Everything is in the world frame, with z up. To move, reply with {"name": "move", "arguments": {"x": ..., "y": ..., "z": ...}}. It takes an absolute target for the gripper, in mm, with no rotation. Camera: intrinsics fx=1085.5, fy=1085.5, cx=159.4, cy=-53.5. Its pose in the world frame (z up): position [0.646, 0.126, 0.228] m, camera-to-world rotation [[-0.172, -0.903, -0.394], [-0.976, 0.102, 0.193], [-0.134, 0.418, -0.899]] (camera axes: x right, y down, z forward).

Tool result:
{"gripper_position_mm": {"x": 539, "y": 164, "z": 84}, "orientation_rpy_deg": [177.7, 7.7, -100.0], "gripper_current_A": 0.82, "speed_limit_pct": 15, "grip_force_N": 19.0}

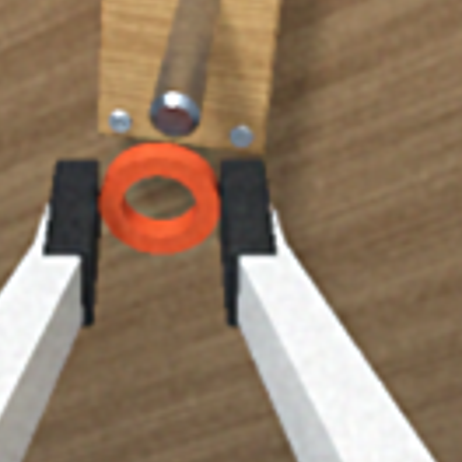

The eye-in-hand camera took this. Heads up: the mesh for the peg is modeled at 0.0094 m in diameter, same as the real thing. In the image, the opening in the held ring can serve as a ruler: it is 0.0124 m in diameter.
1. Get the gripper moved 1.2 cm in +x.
{"name": "move", "arguments": {"x": 551, "y": 164, "z": 84}}
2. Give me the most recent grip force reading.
19.0 N
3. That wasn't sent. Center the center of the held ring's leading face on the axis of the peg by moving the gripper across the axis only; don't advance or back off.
{"name": "move", "arguments": {"x": 542, "y": 163, "z": 84}}
